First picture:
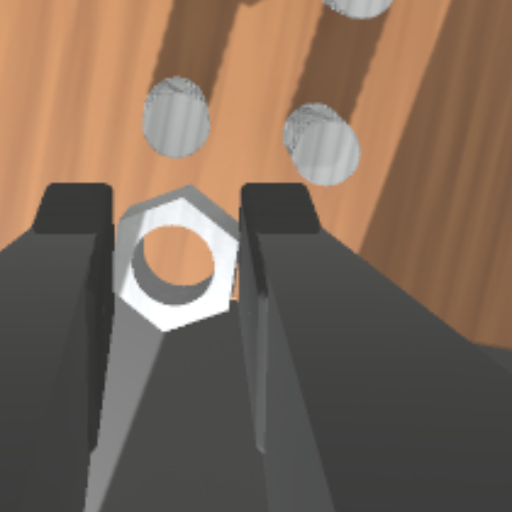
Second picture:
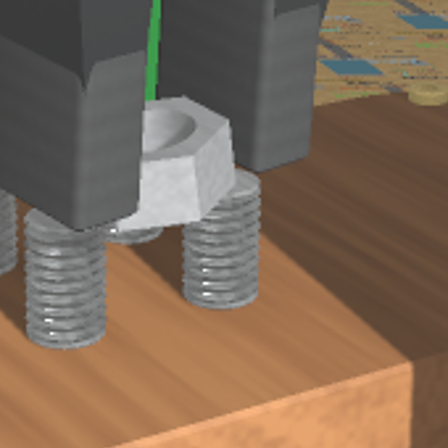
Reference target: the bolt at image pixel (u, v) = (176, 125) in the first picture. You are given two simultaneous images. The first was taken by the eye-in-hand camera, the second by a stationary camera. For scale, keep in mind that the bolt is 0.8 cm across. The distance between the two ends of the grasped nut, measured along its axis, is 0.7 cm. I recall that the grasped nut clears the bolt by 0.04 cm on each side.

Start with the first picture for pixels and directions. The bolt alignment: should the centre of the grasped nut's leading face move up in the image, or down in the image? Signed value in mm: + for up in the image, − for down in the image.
12.7
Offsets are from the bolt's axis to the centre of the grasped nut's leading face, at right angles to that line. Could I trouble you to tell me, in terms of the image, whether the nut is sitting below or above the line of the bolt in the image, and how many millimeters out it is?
Below, 12.7 mm
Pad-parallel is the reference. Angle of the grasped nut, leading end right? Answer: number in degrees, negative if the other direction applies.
8.4
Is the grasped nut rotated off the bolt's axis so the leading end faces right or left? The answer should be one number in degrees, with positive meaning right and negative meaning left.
8.6
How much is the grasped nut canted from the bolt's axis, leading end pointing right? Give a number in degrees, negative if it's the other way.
8.6
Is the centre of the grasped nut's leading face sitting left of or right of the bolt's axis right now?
right
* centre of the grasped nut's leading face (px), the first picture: (182, 247)
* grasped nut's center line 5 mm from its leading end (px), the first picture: (175, 260)
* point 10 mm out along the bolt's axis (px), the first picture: (176, 142)
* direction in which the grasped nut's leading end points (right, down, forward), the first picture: [0.15, -0.14, 0.98]
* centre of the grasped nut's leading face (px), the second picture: (156, 196)
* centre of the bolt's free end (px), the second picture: (65, 214)
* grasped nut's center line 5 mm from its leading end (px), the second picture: (150, 148)
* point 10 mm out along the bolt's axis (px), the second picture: (64, 116)
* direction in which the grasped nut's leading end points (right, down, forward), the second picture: [0.07, 0.92, 0.39]
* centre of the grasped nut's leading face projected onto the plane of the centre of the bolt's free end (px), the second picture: (156, 251)
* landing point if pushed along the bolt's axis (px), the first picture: (181, 234)
